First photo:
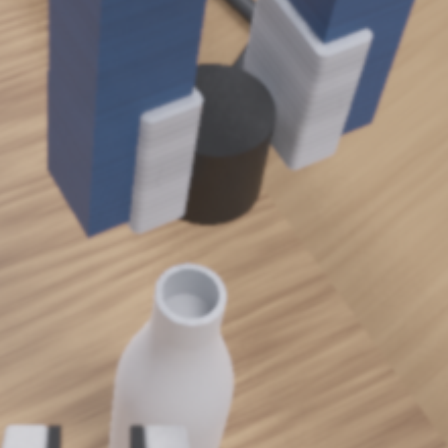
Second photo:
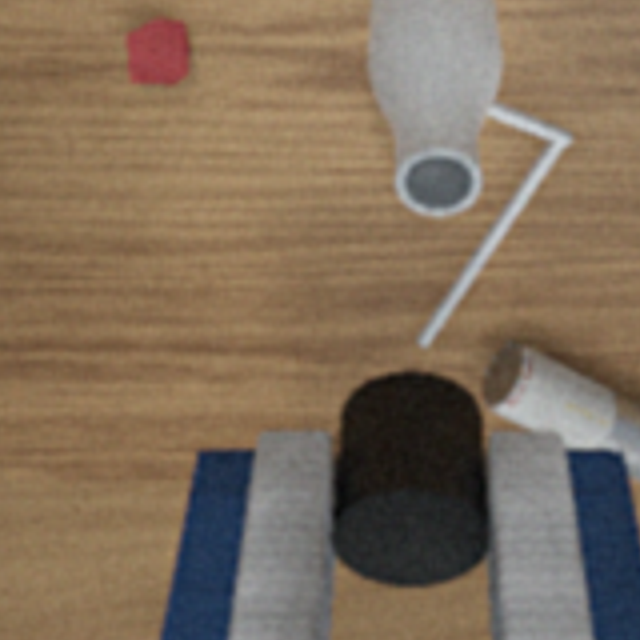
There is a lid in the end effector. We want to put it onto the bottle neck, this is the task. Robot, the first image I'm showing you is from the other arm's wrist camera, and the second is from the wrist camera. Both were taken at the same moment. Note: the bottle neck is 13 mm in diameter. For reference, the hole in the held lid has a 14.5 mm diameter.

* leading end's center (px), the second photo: [411, 418]
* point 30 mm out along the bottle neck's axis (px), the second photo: [443, 327]
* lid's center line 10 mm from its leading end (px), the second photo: [411, 488]
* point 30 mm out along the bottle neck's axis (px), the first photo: [208, 197]
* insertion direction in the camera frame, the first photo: [-0.03, 0.57, 0.82]
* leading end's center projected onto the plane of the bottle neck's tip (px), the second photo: [411, 201]
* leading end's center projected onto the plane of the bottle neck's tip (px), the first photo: [180, 317]
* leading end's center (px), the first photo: [204, 180]
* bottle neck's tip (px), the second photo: [438, 183]
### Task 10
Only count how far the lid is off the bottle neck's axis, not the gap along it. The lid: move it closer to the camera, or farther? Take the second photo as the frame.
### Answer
Closer
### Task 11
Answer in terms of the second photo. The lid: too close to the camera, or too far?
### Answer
Too far
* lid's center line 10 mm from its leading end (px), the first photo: [210, 138]
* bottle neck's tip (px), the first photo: [190, 293]
